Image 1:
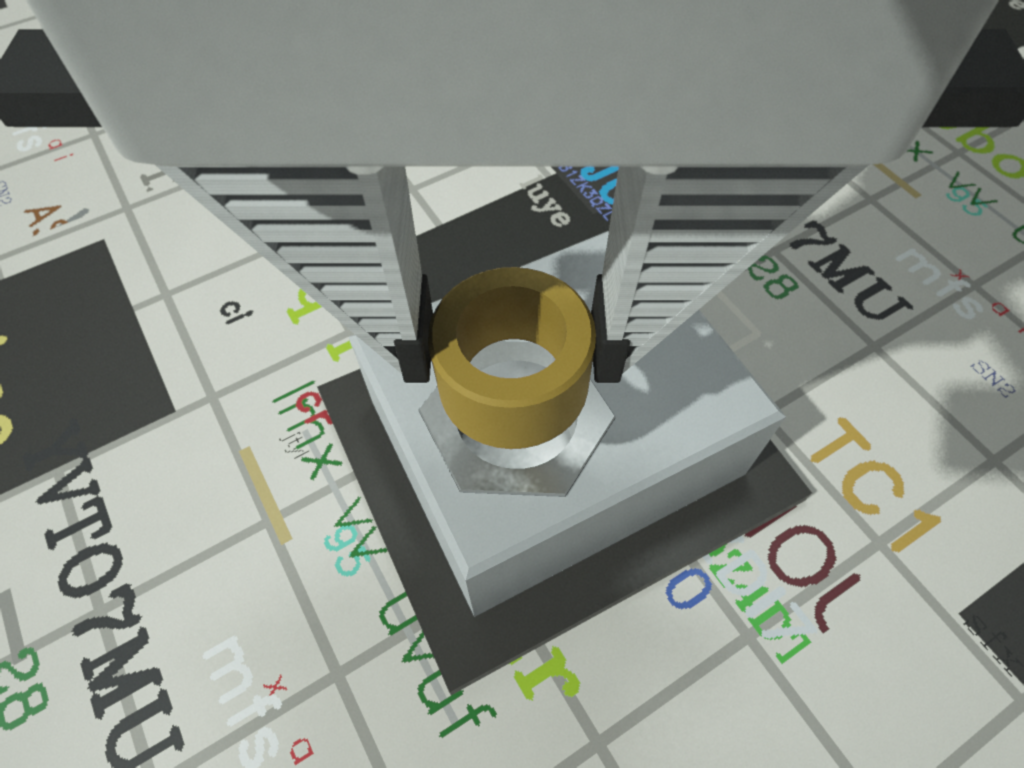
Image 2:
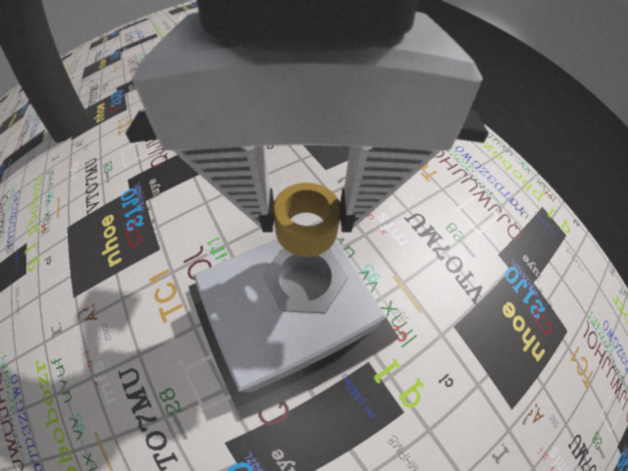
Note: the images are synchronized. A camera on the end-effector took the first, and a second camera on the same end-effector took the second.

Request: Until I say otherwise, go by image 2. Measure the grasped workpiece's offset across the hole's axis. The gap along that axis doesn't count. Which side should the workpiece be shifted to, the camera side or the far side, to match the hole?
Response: The camera side, 11.5 mm.
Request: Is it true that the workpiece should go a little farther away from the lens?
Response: No
